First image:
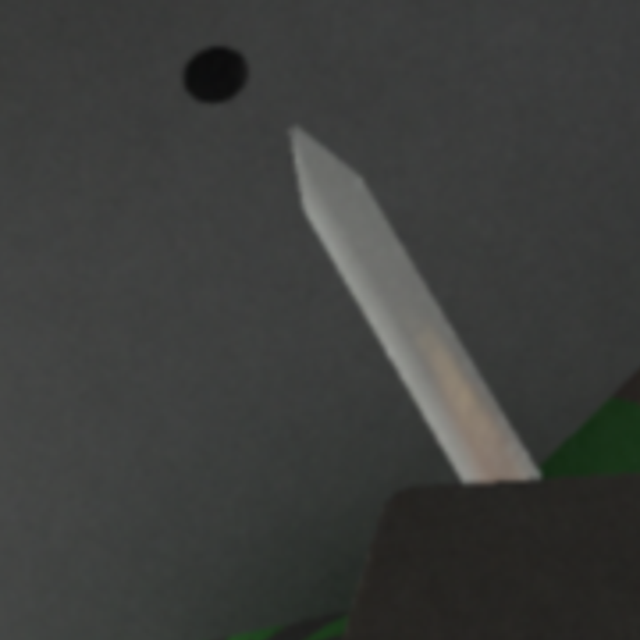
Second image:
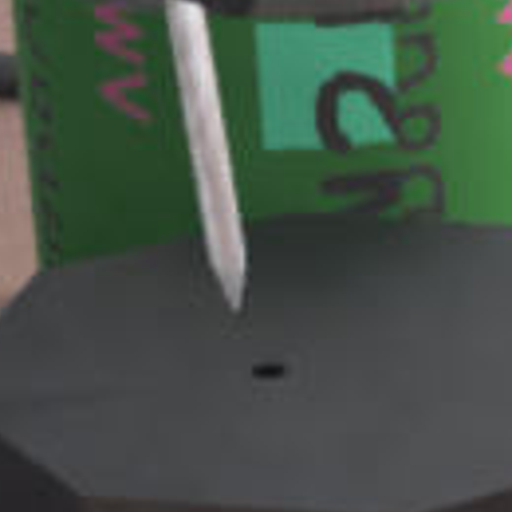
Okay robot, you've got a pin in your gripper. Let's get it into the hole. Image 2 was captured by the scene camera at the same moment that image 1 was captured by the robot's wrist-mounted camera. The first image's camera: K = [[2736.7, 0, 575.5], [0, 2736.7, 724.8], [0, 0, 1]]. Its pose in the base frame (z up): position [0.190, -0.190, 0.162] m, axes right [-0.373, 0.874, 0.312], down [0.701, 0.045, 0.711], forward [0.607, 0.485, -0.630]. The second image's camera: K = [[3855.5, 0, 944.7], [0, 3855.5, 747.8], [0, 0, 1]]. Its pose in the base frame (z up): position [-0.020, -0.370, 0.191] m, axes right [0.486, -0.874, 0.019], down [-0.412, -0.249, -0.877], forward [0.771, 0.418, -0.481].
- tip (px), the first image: [294, 130]
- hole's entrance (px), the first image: [215, 75]
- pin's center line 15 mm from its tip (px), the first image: [409, 324]
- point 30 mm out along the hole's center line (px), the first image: [356, 420]
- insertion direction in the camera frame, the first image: [-0.31, -0.71, 0.63]
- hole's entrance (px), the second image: [268, 371]
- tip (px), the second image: [236, 309]
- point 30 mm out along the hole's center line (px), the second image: [249, 88]
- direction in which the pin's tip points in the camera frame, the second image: [0.11, 0.94, 0.31]
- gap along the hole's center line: 6.7 mm
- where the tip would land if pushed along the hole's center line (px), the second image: [240, 370]
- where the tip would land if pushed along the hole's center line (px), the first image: [265, 61]
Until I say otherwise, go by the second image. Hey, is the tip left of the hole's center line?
yes
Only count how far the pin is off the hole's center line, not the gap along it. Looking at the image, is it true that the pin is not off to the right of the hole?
Yes
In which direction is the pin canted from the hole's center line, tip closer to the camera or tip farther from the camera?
closer
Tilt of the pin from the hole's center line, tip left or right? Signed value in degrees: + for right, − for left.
5
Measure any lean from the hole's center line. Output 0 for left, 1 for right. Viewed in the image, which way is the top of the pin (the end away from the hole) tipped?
0
